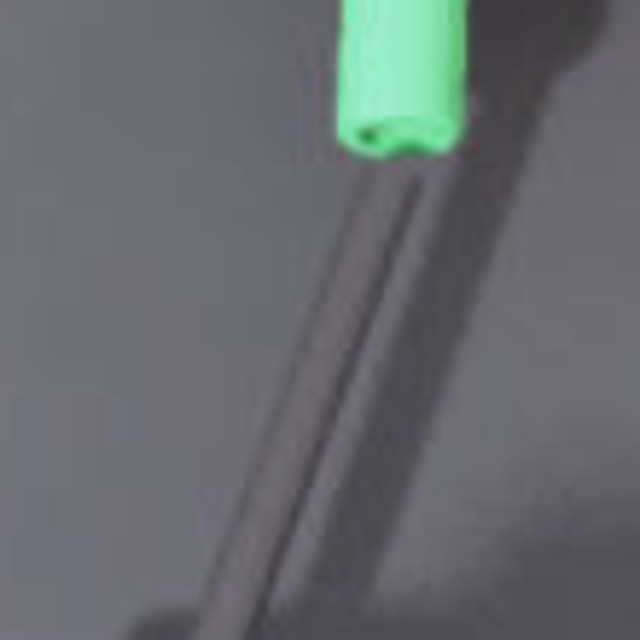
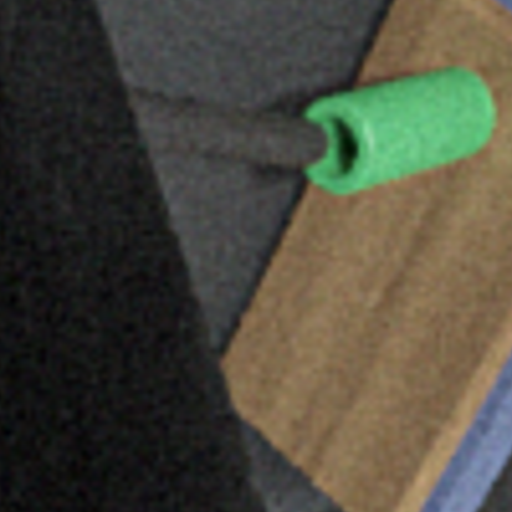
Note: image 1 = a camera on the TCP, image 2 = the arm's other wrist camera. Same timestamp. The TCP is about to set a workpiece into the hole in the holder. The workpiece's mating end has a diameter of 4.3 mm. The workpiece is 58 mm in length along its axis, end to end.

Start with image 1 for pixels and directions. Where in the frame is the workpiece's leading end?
(393, 175)
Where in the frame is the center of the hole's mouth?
(398, 137)
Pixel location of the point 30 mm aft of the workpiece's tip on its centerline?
(249, 562)
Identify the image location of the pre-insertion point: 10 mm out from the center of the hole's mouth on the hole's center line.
(392, 273)
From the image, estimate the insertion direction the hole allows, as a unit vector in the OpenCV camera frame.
[0.07, -0.98, 0.16]
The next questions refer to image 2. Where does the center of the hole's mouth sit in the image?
(332, 146)
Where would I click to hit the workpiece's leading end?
(307, 143)
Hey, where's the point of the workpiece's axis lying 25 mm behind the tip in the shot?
(154, 119)
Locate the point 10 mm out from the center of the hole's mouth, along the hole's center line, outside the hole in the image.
(260, 166)
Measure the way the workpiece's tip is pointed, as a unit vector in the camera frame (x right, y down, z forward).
[0.62, 0.19, 0.76]
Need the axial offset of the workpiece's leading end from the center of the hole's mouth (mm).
2 mm
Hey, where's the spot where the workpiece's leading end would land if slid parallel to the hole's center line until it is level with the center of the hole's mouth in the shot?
(324, 138)
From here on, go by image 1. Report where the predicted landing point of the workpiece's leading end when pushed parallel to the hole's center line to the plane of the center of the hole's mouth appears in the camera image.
(395, 143)
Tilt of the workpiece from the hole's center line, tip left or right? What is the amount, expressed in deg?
right, 17°
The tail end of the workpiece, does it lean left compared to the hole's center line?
yes
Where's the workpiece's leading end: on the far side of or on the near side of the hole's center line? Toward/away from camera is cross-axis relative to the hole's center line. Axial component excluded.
far side
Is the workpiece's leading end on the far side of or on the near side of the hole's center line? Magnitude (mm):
far side, 1 mm
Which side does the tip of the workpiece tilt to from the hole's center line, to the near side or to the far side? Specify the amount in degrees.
far side, 3°
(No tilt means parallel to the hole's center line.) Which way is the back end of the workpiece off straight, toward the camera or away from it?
Toward the camera, by 3°.
